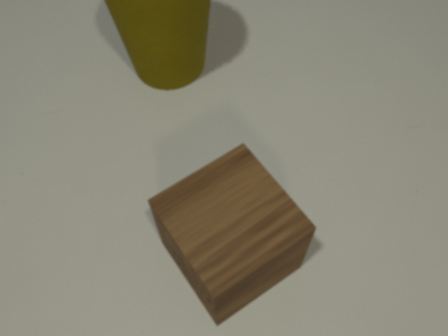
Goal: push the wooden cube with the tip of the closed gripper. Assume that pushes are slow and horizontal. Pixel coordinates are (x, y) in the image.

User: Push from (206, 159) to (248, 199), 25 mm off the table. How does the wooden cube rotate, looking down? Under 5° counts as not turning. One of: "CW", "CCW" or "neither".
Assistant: CW
